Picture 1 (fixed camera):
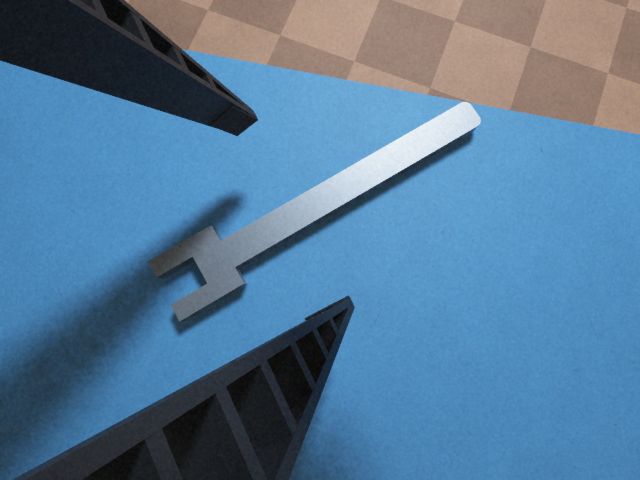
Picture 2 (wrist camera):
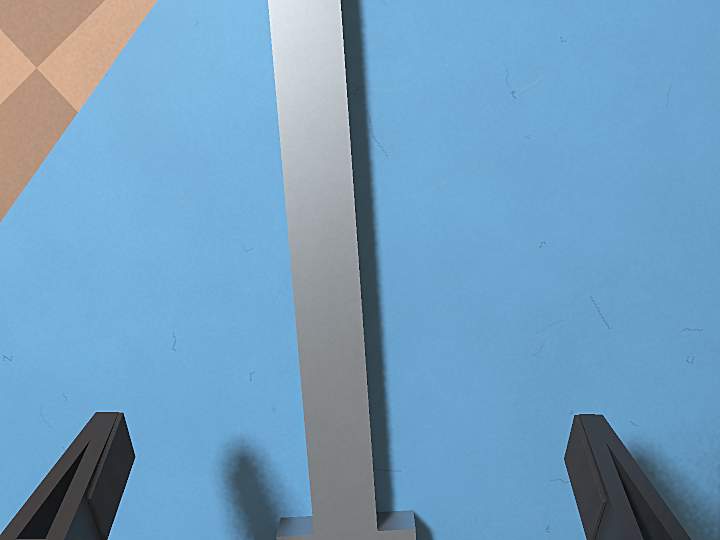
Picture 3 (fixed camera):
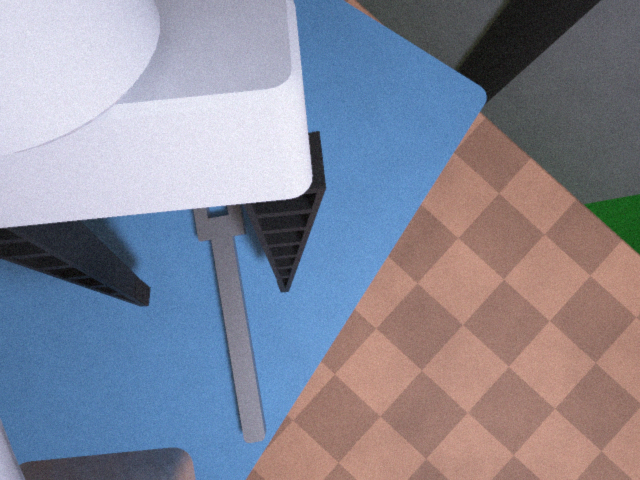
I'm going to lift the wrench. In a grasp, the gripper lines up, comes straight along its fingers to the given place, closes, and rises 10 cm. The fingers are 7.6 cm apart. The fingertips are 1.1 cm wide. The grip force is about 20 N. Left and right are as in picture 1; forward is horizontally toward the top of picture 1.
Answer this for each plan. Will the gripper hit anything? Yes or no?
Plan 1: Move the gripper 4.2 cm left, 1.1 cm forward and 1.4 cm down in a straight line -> No
